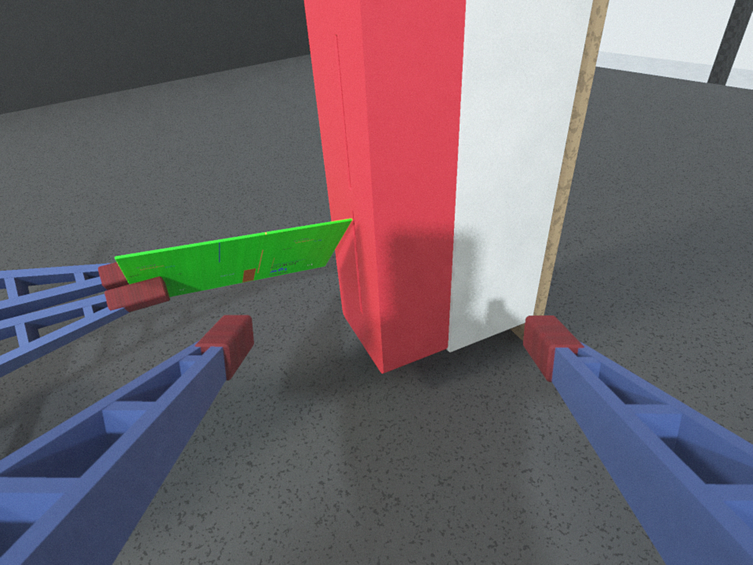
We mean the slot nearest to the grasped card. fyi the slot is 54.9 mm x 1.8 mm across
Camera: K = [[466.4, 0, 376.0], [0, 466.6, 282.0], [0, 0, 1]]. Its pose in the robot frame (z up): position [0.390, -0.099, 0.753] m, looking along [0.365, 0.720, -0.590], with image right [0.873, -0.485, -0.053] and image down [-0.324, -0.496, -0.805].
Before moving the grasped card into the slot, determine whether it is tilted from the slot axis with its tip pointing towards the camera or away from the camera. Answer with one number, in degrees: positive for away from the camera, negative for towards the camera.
3
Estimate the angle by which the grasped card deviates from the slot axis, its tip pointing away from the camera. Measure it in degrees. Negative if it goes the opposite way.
3
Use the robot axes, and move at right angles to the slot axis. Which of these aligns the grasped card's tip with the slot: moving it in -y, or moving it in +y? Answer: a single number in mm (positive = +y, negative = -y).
-10
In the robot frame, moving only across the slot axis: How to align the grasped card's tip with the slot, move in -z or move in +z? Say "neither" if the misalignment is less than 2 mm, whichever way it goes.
-z
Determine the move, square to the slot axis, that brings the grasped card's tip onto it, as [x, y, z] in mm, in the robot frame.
[-0.7, -10.3, -6.8]
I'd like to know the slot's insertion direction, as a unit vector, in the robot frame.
[1.00, -0.07, 0.00]
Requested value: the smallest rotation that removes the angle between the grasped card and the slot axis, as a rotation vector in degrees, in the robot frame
[0, -6, 0]
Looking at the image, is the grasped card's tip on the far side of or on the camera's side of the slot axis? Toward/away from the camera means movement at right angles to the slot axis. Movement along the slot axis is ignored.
far side
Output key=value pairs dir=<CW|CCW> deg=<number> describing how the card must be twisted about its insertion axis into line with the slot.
dir=CCW deg=39
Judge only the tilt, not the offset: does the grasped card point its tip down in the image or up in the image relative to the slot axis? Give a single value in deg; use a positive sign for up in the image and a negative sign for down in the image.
-5
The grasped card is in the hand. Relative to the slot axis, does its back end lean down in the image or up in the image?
up
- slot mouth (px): (357, 265)
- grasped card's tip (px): (337, 245)
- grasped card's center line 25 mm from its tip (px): (283, 254)
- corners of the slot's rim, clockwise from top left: (351, 211), (353, 213), (362, 312), (360, 310)
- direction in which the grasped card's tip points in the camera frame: [0.91, -0.20, 0.37]
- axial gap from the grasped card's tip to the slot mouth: 5 mm
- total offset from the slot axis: 12 mm
